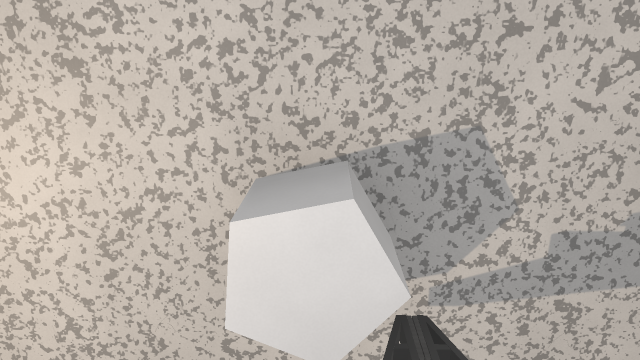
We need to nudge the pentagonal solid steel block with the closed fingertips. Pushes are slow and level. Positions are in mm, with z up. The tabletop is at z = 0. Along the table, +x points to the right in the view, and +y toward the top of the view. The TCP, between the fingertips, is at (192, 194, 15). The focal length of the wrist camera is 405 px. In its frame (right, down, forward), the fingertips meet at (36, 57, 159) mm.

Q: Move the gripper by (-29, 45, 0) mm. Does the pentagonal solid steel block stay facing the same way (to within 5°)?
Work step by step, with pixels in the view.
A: The push goes from (410, 324) to (339, 217).
In the view, it goes mostly up.
The center of mass is at (312, 253). Projected to the push's height, it's at (313, 243).
The push's line passes right of the center of mass.
Pushing up, right of the center of mass, turns it counterclockwise.
Answer: No

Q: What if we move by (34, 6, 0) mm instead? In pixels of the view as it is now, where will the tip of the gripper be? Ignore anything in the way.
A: (499, 312)
